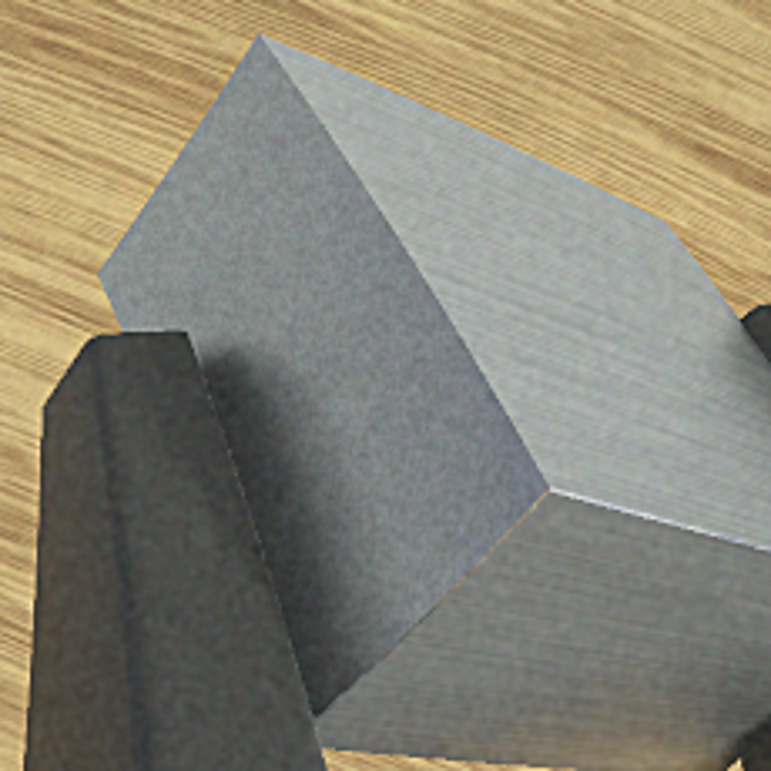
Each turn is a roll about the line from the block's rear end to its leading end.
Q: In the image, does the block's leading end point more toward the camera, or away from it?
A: Away

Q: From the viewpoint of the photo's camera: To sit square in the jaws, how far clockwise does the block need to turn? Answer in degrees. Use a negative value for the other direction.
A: -19.5

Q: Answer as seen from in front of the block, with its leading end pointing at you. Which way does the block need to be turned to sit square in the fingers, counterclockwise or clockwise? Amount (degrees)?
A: Clockwise, 19.5°

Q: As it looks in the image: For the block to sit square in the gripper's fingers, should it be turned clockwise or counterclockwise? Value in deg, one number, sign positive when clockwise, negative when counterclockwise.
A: -19.5

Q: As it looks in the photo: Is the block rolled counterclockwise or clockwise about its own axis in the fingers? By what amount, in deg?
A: Clockwise, 19.5°
